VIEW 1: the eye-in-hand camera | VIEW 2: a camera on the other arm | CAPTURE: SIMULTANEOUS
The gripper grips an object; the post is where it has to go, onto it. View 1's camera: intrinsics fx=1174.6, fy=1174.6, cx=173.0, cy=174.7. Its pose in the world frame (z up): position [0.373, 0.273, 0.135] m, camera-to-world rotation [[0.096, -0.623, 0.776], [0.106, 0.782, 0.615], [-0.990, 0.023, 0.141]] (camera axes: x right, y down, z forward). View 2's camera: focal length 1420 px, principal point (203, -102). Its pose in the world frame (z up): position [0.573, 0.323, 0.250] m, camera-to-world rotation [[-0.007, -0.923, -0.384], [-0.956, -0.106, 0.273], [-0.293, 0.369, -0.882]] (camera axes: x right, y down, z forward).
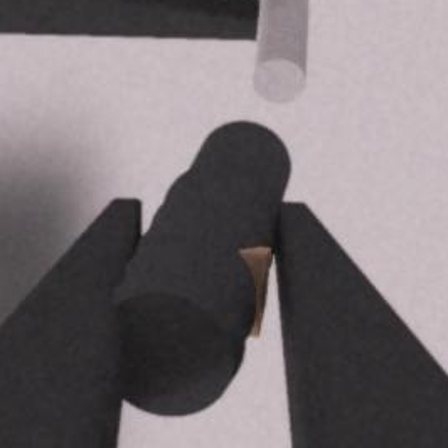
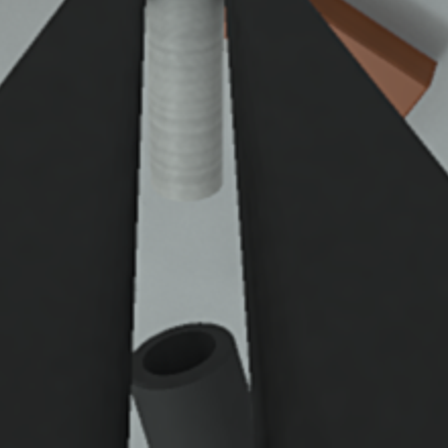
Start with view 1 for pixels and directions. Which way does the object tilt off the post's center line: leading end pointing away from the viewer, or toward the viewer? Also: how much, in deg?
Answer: 16 degrees away
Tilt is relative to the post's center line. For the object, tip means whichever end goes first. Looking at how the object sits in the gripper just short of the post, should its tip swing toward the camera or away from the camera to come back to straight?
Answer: Its tip should swing 16° toward the camera.
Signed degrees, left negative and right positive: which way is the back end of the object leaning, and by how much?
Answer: -6°
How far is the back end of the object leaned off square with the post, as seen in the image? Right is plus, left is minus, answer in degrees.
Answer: -6°
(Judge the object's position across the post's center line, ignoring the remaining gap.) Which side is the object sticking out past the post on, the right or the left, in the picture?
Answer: left
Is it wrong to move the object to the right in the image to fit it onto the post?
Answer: No
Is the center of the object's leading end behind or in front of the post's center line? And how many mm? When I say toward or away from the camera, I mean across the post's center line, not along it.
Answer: 0 mm
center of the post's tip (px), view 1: (279, 81)
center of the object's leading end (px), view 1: (244, 164)
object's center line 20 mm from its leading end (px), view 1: (214, 235)
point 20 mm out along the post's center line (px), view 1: (272, 180)
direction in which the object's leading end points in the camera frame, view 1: [0.21, -0.37, 0.91]
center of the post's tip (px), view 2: (186, 180)
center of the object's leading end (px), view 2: (179, 352)
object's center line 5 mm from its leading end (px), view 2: (192, 397)
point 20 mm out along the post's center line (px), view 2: (188, 354)
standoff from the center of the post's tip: 17 mm
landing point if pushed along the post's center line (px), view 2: (177, 200)
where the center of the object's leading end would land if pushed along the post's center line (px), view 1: (253, 81)
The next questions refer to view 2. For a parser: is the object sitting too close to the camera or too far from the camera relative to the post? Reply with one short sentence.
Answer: It is too close to the camera.
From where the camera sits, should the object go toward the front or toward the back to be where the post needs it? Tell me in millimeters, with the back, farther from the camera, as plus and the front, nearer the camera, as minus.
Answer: +3 mm
